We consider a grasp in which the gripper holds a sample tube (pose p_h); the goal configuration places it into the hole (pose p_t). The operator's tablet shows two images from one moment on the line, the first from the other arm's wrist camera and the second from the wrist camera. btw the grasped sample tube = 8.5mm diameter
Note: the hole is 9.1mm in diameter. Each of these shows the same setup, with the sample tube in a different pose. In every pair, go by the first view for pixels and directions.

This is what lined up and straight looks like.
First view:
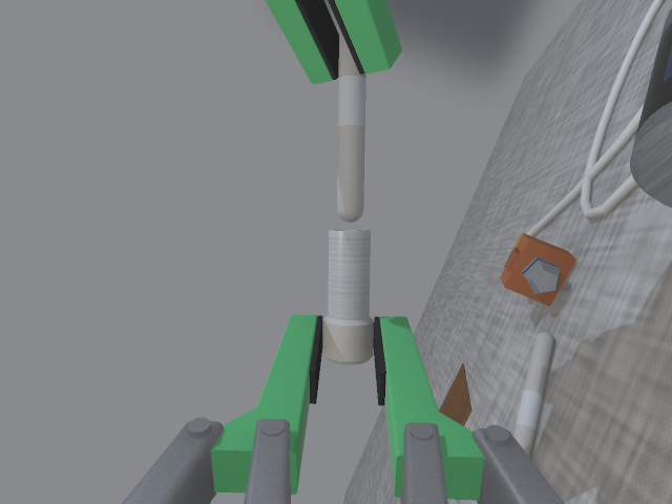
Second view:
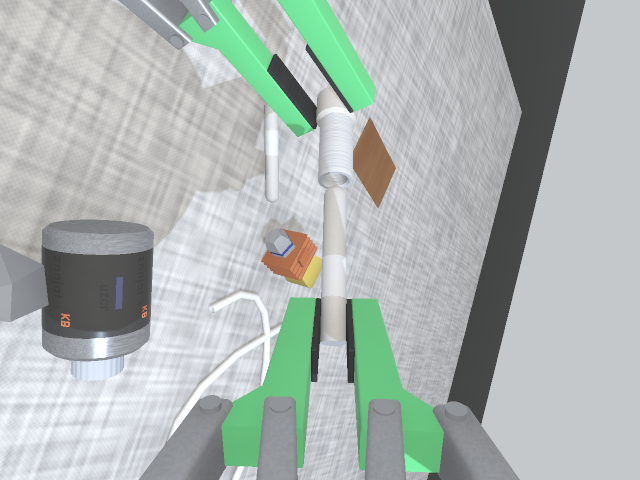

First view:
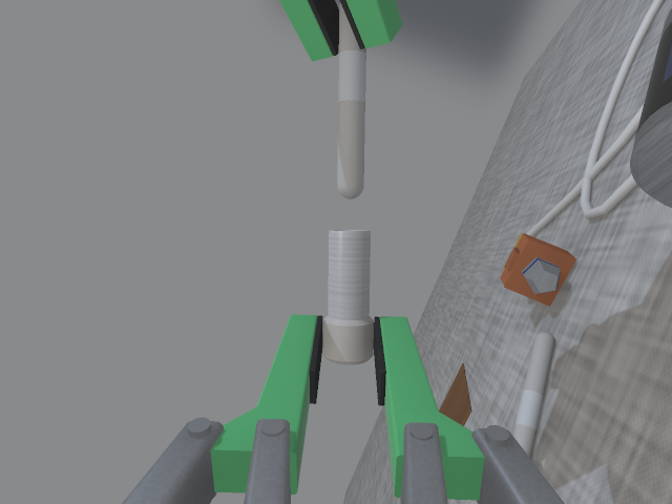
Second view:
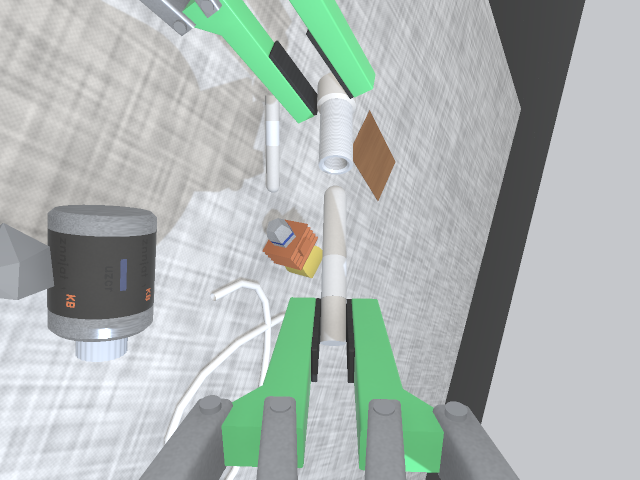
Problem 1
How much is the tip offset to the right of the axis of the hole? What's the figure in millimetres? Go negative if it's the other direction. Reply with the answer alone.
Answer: 0
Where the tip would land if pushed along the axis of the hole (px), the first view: [349, 230]
